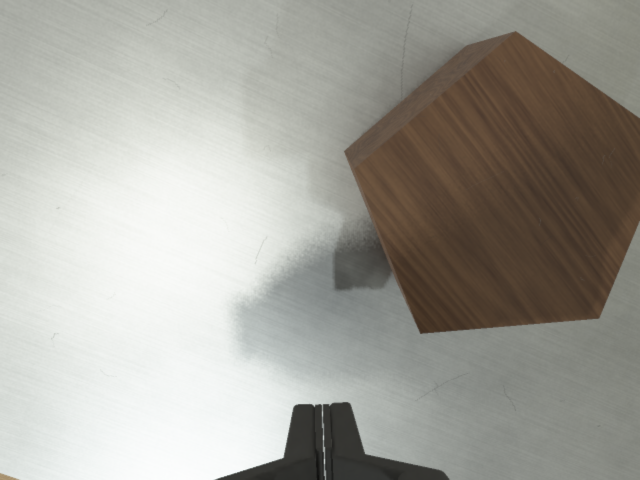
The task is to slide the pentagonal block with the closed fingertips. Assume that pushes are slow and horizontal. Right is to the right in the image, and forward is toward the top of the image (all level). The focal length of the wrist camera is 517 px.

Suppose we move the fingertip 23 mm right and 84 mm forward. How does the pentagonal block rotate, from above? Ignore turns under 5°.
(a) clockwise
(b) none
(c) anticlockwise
a
